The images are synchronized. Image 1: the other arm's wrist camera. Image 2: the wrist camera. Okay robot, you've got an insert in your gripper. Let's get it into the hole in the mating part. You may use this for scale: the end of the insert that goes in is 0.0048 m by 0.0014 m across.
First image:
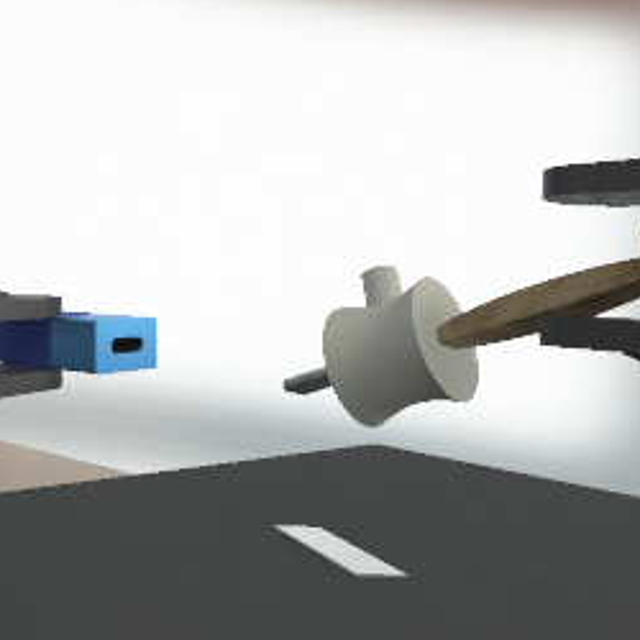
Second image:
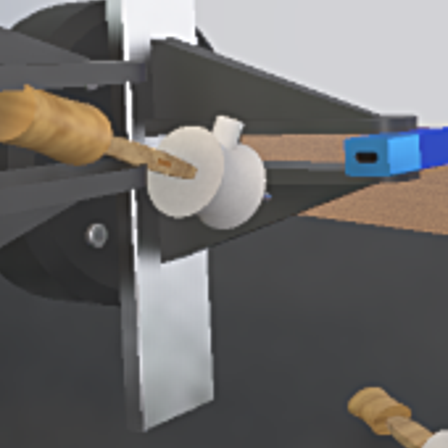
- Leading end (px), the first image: [294, 387]
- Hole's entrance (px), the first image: [127, 345]
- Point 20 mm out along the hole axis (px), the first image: [237, 355]
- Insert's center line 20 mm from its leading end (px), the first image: [453, 336]
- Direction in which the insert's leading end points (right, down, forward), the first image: [-0.80, 0.33, 0.50]
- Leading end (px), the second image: [258, 196]
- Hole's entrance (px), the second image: [366, 157]
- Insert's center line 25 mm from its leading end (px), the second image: [159, 162]
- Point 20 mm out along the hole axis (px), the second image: [292, 170]
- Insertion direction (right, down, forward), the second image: [0.59, -0.01, 0.80]
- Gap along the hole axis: 28.5 mm
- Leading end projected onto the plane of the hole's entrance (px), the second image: [368, 174]
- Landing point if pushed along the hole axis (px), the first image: [129, 368]

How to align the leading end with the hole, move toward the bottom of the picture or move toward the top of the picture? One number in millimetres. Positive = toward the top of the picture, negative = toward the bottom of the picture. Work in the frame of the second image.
3.1

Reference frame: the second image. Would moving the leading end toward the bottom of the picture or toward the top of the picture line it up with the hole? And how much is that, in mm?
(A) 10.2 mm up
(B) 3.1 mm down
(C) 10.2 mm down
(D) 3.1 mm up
D

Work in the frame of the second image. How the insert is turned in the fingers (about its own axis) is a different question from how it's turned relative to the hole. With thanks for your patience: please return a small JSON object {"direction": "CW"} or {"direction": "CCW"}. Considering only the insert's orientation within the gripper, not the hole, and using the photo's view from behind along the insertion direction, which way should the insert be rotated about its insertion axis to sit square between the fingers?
{"direction": "CCW"}

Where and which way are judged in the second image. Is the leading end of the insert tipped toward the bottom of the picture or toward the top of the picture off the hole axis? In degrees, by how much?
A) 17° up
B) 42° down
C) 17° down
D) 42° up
C

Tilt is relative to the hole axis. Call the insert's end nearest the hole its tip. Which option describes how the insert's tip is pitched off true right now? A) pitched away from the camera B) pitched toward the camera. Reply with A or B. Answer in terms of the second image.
A

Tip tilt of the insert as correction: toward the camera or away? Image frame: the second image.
As correction, the tip should be tilted 13° toward the camera.

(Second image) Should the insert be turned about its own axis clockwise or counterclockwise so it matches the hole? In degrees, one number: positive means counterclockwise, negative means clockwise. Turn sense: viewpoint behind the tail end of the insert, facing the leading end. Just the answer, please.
12
